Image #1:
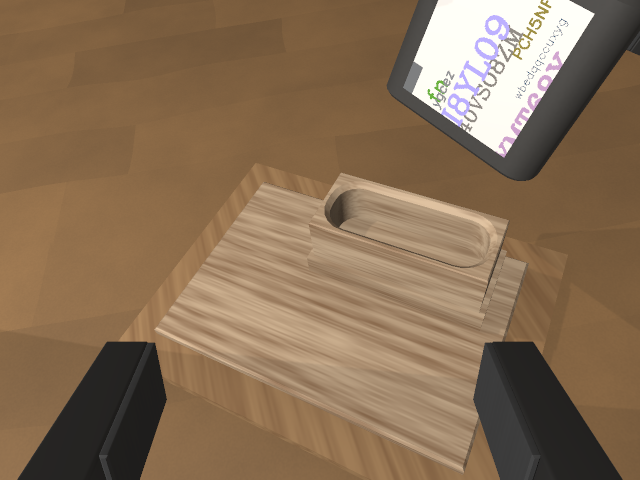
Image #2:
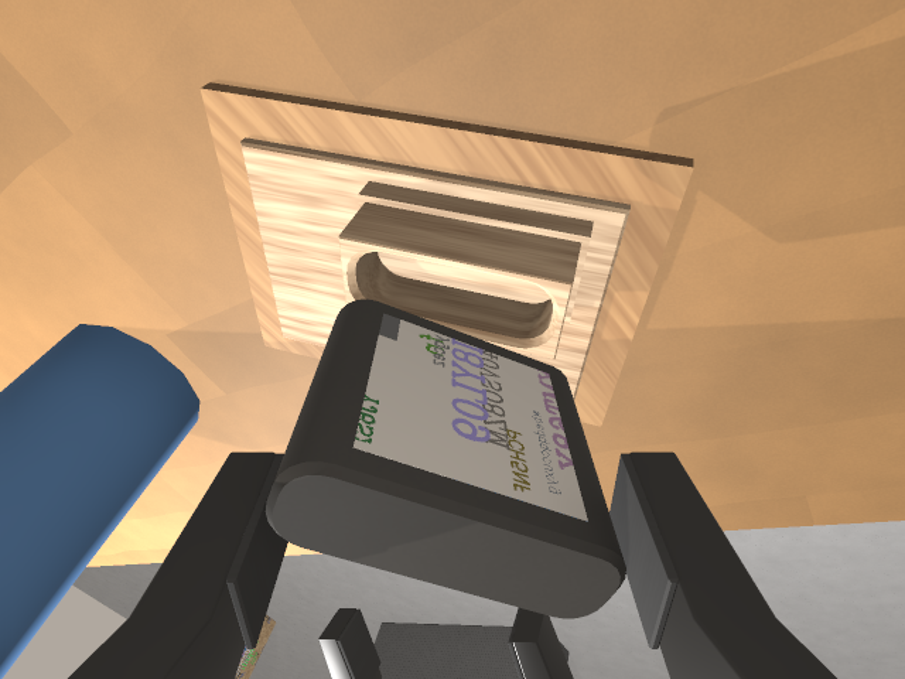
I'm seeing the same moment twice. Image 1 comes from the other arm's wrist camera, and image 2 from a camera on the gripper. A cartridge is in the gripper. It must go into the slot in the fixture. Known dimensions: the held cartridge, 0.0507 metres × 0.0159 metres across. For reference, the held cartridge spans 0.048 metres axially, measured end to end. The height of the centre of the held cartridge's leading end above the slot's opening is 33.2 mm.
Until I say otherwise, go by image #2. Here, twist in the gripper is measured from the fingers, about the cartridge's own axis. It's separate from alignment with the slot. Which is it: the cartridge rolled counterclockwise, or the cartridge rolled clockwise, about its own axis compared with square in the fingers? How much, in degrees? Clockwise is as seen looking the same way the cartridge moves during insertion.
22.9 degrees clockwise
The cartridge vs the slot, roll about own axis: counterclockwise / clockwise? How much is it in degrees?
18.5 degrees clockwise
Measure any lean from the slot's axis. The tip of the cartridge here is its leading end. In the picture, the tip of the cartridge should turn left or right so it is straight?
right
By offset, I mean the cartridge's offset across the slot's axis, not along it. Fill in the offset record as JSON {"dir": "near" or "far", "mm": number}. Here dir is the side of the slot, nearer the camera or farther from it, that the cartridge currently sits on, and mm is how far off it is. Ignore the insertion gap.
{"dir": "near", "mm": 13.8}
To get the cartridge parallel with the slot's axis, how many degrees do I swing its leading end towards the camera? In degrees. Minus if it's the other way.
17.2
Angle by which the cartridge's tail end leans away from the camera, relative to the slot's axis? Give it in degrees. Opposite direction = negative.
-17.2
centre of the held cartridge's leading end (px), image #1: (458, 128)
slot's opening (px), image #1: (407, 221)
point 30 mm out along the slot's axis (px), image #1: (411, 154)
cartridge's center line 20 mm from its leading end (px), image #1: (491, 65)
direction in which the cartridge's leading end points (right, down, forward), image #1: [-0.24, 0.67, 0.70]
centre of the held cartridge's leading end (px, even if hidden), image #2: (452, 362)
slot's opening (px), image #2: (449, 300)
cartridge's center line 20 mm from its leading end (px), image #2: (452, 423)
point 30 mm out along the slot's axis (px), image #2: (413, 379)
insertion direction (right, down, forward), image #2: [0.27, -0.65, 0.71]
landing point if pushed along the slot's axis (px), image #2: (488, 271)
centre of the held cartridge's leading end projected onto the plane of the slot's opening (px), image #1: (446, 204)
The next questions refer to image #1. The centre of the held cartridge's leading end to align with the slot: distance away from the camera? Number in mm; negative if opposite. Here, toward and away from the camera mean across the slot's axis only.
-8.9
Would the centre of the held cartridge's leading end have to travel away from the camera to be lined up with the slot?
no
